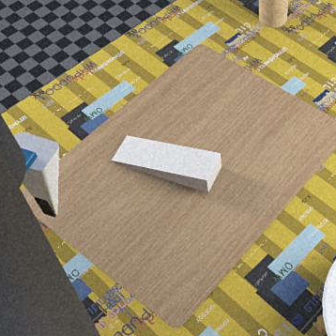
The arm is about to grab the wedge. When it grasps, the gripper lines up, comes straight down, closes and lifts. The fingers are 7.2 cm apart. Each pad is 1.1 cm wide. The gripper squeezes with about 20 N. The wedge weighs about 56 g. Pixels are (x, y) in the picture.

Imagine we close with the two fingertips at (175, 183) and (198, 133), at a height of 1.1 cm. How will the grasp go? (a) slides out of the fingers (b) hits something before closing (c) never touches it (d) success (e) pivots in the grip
d
